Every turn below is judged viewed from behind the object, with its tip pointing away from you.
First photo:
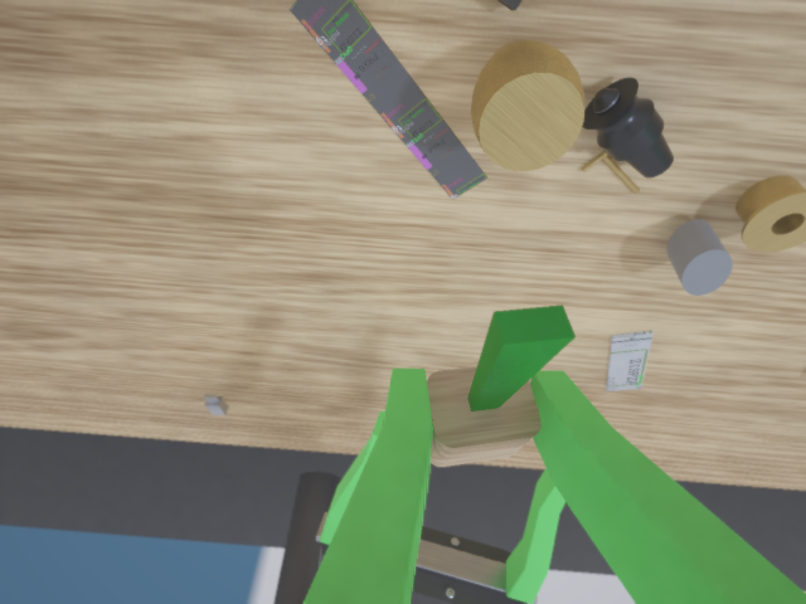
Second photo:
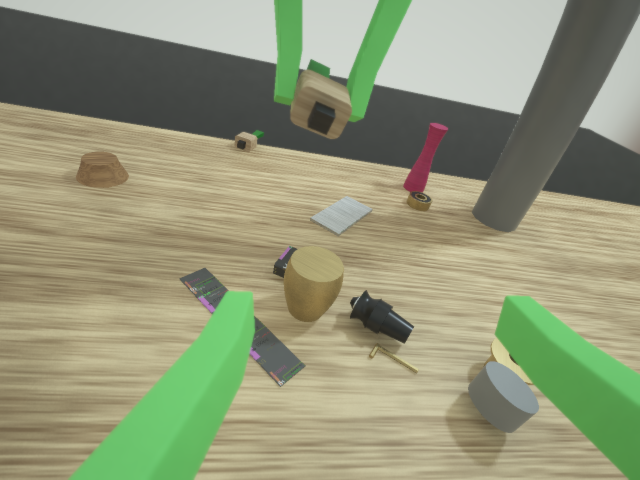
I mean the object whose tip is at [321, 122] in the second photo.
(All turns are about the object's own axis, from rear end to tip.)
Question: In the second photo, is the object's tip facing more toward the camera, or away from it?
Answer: Toward
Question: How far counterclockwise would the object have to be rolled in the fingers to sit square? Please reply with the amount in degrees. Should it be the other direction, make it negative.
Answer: -8
